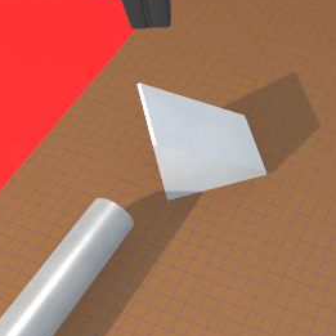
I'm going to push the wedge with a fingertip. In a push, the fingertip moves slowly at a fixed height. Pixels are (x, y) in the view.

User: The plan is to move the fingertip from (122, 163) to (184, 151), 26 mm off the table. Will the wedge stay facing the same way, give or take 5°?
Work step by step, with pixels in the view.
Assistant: In the view, it goes mostly right.
The center of mass is at (190, 142). Projected to the push's height, it's at (188, 132).
The push's line passes below the center of mass.
Pushing right, below the center of mass, turns it counterclockwise.
Answer: No.
